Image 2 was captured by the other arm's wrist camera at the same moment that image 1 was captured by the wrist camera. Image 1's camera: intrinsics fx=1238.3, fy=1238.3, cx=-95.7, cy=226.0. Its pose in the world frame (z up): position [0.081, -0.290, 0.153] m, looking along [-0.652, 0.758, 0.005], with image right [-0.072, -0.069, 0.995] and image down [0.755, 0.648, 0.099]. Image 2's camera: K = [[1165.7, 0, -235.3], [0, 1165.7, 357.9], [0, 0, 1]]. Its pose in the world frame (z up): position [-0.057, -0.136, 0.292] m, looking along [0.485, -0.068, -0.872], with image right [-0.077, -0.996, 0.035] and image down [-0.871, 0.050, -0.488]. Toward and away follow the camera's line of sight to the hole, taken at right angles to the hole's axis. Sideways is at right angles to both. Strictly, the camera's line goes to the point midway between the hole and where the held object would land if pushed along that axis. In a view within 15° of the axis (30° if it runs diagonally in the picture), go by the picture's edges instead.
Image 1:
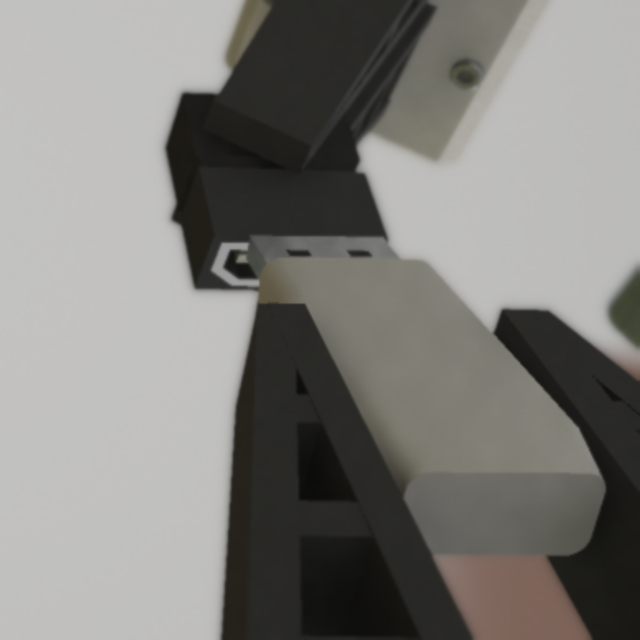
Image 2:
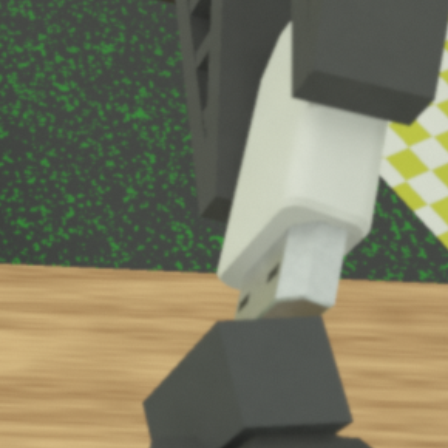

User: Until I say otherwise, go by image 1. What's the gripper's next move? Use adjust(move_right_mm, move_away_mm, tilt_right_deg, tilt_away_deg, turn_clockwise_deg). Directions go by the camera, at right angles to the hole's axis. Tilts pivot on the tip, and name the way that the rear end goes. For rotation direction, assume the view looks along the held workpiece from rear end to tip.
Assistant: adjust(-2.6, 4.7, -10, 23, 2)
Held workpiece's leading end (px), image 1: (312, 254)
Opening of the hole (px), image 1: (289, 265)
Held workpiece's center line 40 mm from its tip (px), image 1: (479, 487)
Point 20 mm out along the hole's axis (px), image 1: (332, 423)
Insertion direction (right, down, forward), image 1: [-0.01, -0.76, 0.65]
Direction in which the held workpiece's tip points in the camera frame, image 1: [-0.02, -0.42, 0.91]
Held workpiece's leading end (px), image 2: (273, 332)
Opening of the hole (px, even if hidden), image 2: (225, 362)
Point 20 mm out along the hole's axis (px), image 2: (179, 183)
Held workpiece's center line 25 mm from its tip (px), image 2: (312, 136)
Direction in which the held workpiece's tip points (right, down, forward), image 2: [-0.35, 0.84, -0.42]
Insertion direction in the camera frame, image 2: [0.07, 0.91, -0.41]
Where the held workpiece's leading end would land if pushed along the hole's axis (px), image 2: (280, 358)
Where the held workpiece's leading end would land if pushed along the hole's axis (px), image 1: (306, 234)
